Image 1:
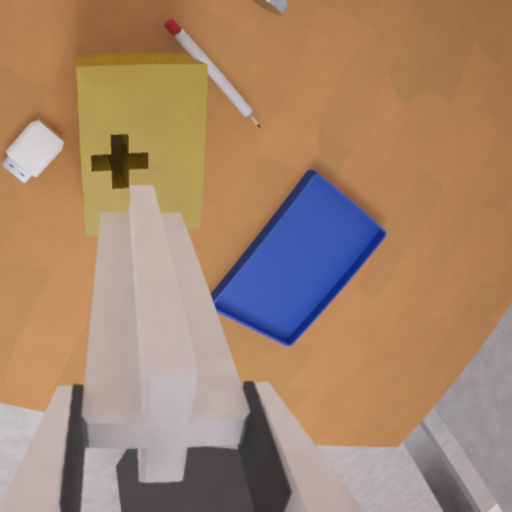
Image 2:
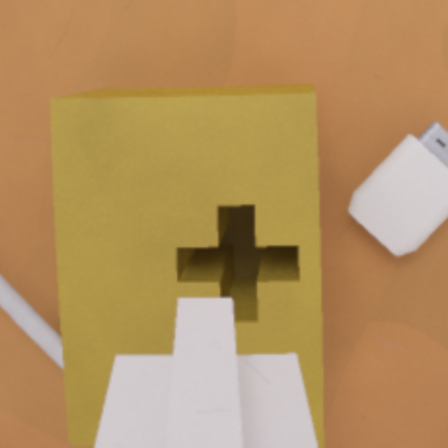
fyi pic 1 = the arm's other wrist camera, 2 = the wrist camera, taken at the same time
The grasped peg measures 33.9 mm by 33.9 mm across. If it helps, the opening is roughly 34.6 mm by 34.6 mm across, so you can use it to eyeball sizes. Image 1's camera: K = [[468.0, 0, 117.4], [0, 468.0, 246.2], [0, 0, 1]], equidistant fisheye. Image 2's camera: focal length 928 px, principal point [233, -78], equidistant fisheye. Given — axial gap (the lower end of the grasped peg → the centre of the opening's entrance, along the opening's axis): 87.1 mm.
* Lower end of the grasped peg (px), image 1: [140, 222]
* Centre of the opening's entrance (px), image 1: [120, 161]
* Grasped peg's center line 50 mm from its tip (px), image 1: [147, 275]
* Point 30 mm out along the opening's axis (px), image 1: [125, 179]
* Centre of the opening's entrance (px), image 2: [237, 264]
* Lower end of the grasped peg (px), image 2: [206, 375]
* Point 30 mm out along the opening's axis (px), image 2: [229, 291]
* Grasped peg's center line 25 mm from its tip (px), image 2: [206, 438]
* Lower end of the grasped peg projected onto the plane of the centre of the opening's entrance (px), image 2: [237, 271]
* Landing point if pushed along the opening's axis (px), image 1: [120, 158]

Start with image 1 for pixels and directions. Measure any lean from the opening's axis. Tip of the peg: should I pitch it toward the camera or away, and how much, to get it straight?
Toward, 7°

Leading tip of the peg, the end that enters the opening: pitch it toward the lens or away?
Toward the lens

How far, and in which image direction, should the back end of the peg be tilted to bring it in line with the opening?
4° to the right

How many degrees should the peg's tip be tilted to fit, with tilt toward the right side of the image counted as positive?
-4°

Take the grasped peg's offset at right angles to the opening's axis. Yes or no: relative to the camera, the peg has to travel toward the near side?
No

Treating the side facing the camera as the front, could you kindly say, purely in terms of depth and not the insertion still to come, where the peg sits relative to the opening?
In front of it

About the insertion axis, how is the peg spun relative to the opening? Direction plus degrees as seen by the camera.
CW 2°

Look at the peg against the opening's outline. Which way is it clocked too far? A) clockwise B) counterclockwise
A

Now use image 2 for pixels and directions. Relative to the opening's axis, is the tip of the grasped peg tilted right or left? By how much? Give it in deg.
Left, 6°

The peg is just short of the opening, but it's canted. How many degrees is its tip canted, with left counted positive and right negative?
+6°
